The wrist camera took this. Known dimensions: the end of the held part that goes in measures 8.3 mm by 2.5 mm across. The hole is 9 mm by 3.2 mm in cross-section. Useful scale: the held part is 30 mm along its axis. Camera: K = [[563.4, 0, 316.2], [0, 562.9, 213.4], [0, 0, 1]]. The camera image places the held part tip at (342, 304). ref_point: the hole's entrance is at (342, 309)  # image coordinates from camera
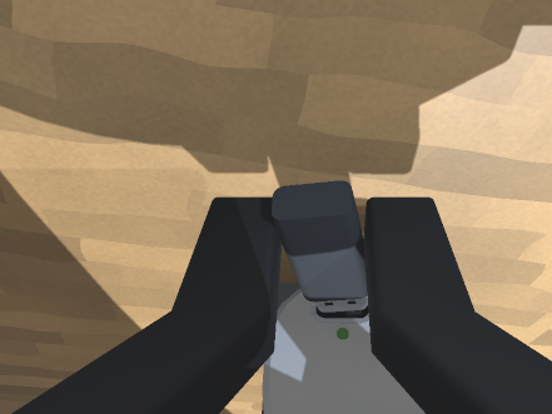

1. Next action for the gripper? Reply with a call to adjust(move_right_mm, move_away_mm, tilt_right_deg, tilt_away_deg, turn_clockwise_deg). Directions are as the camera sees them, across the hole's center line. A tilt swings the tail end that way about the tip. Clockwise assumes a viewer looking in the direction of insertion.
adjust(0.0, 0.2, 9, 1, 0)
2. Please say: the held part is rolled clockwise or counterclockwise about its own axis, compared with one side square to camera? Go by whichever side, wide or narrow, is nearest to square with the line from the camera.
Clockwise
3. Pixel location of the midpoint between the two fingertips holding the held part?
(322, 222)
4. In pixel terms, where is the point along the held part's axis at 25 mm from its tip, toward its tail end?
(318, 222)
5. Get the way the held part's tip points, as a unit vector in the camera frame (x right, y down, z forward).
[0.16, 0.56, 0.81]
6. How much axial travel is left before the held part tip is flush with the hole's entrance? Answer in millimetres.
2.1 mm
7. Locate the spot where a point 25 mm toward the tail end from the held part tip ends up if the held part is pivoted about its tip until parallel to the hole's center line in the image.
(348, 219)
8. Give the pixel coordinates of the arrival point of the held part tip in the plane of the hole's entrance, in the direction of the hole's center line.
(342, 310)
